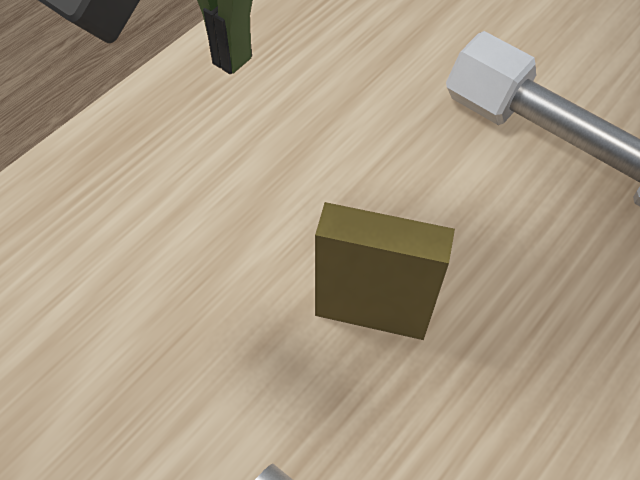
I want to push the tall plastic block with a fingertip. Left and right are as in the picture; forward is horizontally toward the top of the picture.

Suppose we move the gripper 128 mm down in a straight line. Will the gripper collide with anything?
No.
